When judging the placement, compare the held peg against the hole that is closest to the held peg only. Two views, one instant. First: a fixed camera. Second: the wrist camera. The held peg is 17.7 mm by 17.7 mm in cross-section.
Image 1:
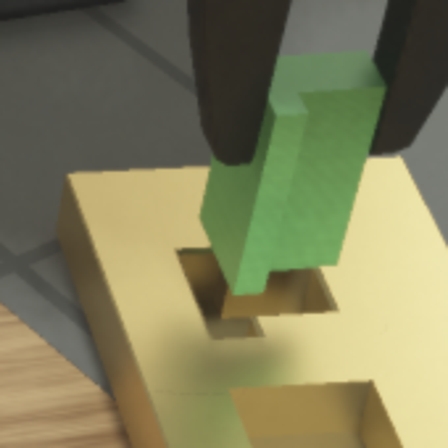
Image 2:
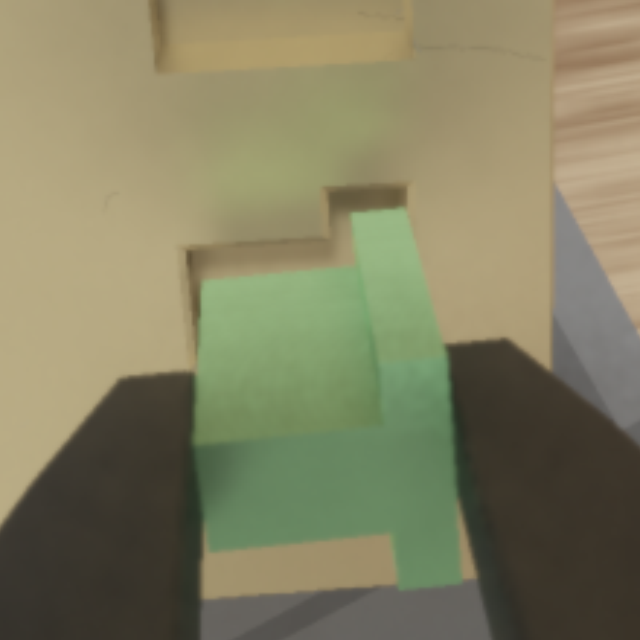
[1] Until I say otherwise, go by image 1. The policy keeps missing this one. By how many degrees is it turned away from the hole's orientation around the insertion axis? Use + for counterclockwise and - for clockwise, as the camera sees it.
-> 2.0°

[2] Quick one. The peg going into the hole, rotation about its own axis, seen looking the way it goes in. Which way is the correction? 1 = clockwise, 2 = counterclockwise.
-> 1

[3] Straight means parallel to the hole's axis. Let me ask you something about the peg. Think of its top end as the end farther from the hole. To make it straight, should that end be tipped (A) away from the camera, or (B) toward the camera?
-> A

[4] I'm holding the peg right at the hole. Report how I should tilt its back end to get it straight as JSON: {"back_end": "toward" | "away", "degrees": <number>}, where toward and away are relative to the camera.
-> {"back_end": "away", "degrees": 1.5}

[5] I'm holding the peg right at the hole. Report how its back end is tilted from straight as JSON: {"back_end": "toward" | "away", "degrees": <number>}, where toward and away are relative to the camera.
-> {"back_end": "toward", "degrees": 1.5}

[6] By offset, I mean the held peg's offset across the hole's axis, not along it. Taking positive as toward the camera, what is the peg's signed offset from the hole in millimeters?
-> +2.5 mm
